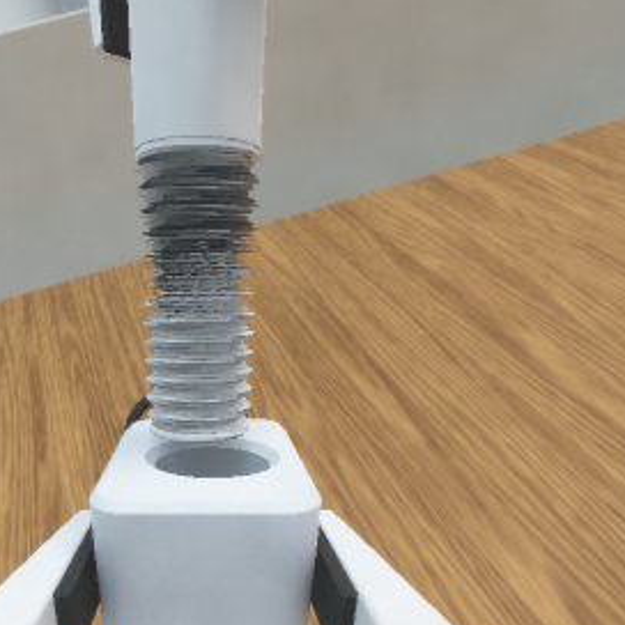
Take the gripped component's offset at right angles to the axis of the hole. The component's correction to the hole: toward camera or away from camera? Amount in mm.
Toward camera, 8.9 mm.
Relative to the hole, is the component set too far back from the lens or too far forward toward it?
Too far back from the lens, 8.9 mm.
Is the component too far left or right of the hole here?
left
